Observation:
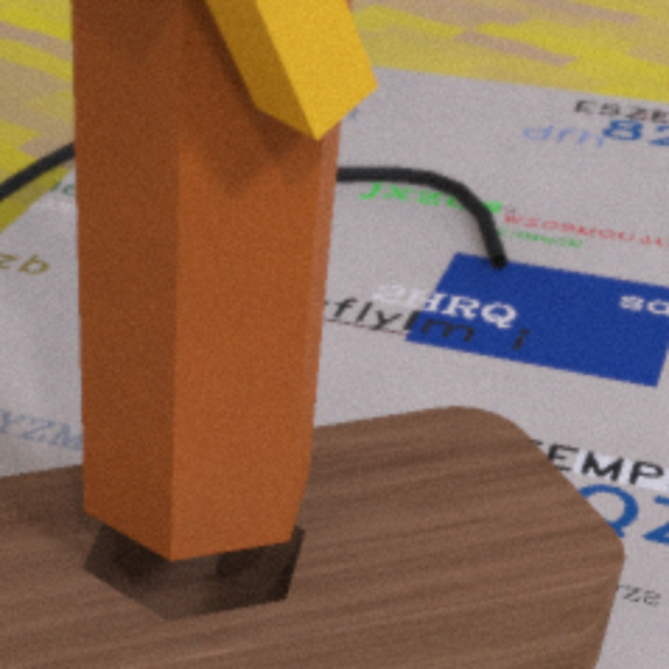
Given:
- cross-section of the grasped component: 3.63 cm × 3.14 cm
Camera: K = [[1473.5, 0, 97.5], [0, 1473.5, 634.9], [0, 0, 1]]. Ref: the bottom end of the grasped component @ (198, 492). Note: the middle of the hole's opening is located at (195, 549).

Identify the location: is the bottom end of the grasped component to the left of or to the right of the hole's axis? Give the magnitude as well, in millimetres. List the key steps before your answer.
Lower end at (198, 492), hole at (195, 549)
Gap along the axis ≈ 11.0 mm
Pushed straight in, it lands at (196, 549)
Its miss has a component of 1.2 px to the right
Scale that way ≈ 6.3 px/mm
Offset = 1.2 / 6.3 = 0.2 mm
Answer: right, 0.2 mm
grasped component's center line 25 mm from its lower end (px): (203, 347)
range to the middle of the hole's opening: 23.5 cm
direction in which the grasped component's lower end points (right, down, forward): [0.02, 0.77, 0.64]
